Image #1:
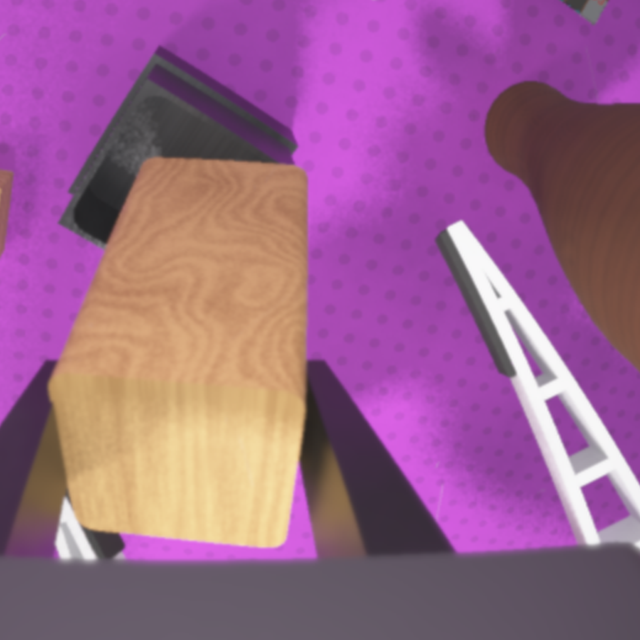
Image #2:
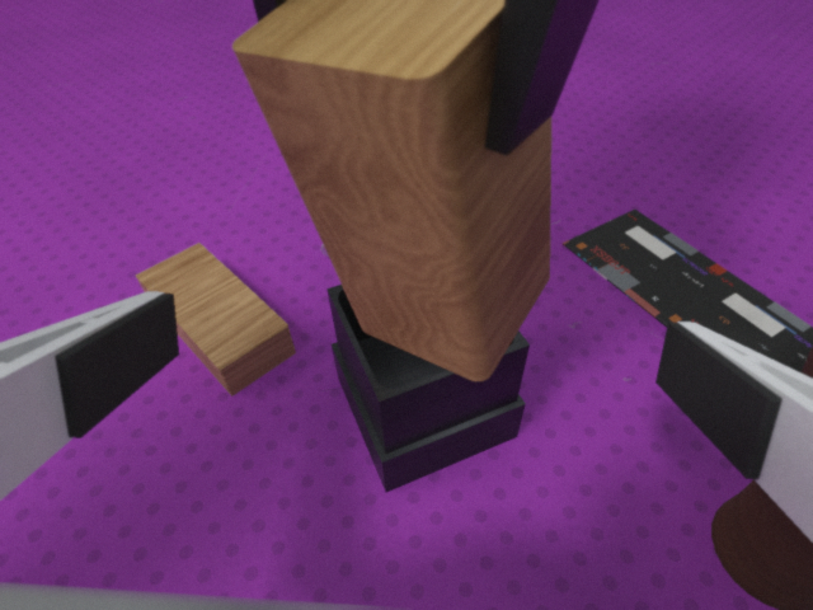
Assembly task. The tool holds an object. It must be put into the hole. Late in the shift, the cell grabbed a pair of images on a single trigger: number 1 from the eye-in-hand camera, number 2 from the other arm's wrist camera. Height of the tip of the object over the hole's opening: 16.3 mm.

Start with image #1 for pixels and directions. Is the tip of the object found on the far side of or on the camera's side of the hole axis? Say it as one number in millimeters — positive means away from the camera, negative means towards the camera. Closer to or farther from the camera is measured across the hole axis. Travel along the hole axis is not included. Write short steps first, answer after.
Image #1: tip at (223, 233), hole at (175, 198)
Image #2: tip at (454, 299), hole at (422, 315)
Let g be the gap along the axis, d the offset away from image #1's camera, and s the offset to the right in image #1
s ≈ 12.4 mm
In image #1 it looks 6.4 mm out along the axis: 0.32 g + 0.94 d - 0.09 s = 6.4
In image #2 it looks 4.0 mm out along the axis: 0.67 g - 0.6 d - 0.44 s = 4.0
Solving: g = 16.3 mm, d = 2.4 mm
Answer: 2.4
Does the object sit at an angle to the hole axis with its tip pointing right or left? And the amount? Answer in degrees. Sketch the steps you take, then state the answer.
Tip at (223, 233)
50 mm back along its center line: (196, 368)
If it were straight, that would be at (224, 333)
The difference has a component of 24.8 px left
At about 5.47 px/mm, that's 24.8 / 5.47 = 4.5 mm
Its tail end leans asin(4.5 / 50) = 5° that way, so its tip points right
Answer: 5° right
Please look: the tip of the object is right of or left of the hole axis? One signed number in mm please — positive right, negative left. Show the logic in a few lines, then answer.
Tip at (223, 233), hole at (175, 198)
Gap along the axis ≈ 16.3 mm
Pushed straight in, it lands at (222, 210)
Its miss has a component of 47.9 px right
Scale that way ≈ 3.87 px/mm
Offset = 47.9 / 3.87 = 12.4 mm
Answer: 12.4
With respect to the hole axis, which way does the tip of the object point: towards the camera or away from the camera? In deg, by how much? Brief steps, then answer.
Tip at (223, 233)
50 mm back along its center line: (196, 368)
If it were straight, that would be at (224, 333)
The difference has a component of 39.6 px away from the camera
At about 4.72 px/mm, that's 39.6 / 4.72 = 8.4 mm
Its tail end leans asin(8.4 / 50) = 10° that way, so its tip points towards the camera
Answer: 10° towards
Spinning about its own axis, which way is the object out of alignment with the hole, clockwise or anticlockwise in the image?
It's out anticlockwise.
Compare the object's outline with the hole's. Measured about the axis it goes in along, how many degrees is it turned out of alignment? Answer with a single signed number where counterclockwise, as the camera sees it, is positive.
+33 degrees
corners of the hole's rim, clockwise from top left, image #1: (149, 87), (290, 177), (199, 299), (65, 221)
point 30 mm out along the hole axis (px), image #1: (168, 241)
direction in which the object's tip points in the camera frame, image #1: [0.14, -0.69, 0.71]
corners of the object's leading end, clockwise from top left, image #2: (431, 232), (554, 271), (484, 386), (356, 328)
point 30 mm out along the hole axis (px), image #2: (422, 237)
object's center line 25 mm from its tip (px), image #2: (440, 231)
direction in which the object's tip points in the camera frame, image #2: [0.19, 0.60, 0.78]
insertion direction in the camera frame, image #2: [0.02, 0.67, 0.74]
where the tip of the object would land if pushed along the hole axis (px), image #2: (452, 339)
